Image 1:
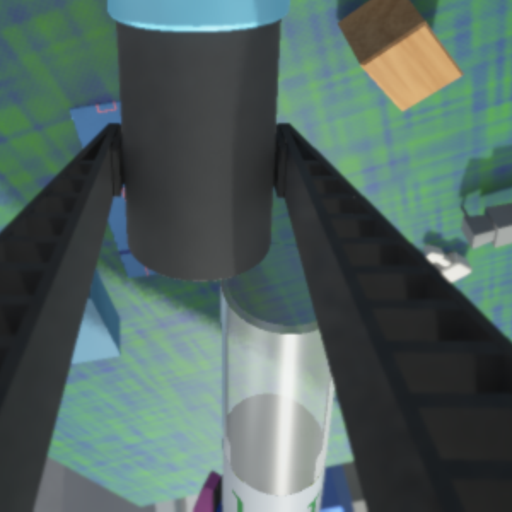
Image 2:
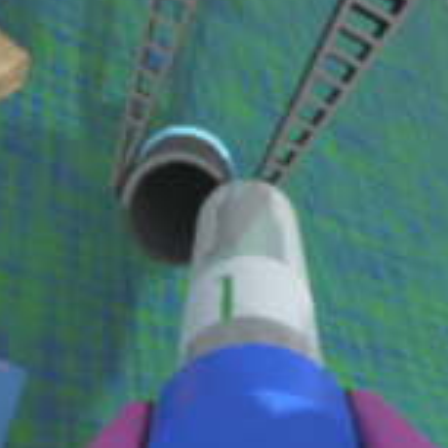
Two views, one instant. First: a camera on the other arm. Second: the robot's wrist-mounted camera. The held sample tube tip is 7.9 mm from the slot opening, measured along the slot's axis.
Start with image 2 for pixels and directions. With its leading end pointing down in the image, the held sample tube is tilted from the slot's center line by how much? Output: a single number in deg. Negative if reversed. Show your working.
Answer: Leading end at [247, 227]
50 mm back along its center line: [248, 300]
If it were straight, that would be at [256, 275]
The difference has a component of 25.5 px down in the image
At about 4.22 px/mm, that's 25.5 / 4.22 = 6.0 mm
Its tail end leans asin(6.0 / 50) = 7° that way, so its leading end points up in the image
=> -7
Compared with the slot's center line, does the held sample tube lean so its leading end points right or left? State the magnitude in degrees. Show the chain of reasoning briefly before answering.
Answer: Leading end at [247, 227]
50 mm back along its center line: [248, 300]
If it were straight, that would be at [256, 275]
The difference has a component of 7.7 px left
At about 4.39 px/mm, that's 7.7 / 4.39 = 1.8 mm
Its tail end leans asin(1.8 / 50) = 2° that way, so its leading end points right
=> Right, 2 deg
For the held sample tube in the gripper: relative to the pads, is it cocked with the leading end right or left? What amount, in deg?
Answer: Right, 1 deg
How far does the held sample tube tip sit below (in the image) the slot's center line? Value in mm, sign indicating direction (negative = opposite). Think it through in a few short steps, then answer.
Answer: Leading end at [247, 227], slot at [178, 211]
Gap along the axis ≈ 7.9 mm
Pushed straight in, it lands at [246, 221]
Its miss has a component of 11.0 px down in the image
Scale that way ≈ 3.41 px/mm
Offset = 11.0 / 3.41 = 3.2 mm
=> 3.2
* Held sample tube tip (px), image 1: [282, 281]
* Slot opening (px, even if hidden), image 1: [198, 237]
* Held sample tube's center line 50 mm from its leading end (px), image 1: [274, 421]
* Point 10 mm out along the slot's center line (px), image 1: [198, 272]
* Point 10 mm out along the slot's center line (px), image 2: [177, 218]
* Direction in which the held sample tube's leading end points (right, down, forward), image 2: [0.00, -0.53, 0.85]
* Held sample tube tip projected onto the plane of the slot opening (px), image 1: [284, 252]
